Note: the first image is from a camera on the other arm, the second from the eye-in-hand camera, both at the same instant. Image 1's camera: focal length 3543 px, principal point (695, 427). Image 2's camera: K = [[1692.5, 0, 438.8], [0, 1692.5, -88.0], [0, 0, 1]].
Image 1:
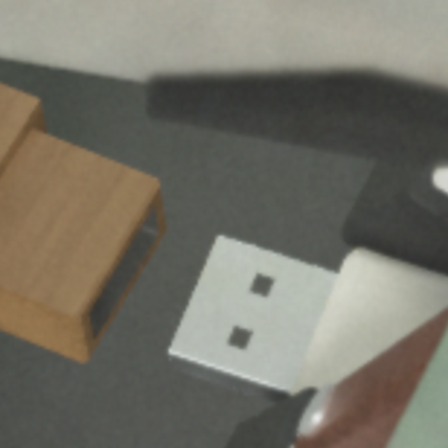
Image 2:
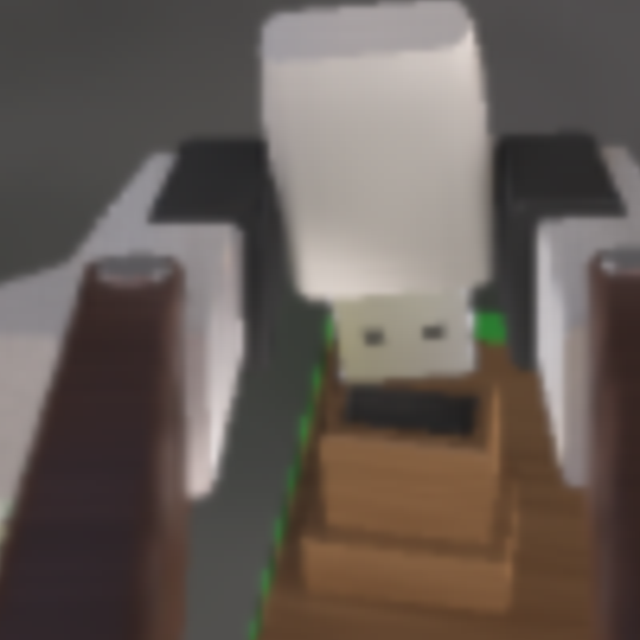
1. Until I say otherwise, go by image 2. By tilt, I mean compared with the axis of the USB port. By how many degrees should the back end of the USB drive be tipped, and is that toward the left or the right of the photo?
4°, toward the right.

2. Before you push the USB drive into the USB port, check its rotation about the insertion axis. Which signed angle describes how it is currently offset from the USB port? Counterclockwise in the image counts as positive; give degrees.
+9°
